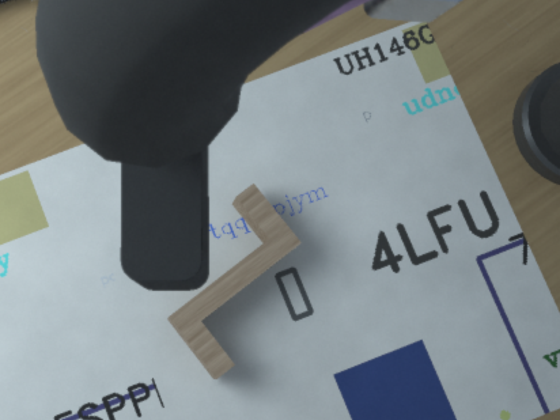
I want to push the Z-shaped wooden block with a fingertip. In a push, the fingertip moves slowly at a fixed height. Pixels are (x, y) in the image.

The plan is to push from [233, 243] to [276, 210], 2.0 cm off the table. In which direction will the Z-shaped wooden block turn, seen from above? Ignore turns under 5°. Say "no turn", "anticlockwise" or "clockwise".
clockwise
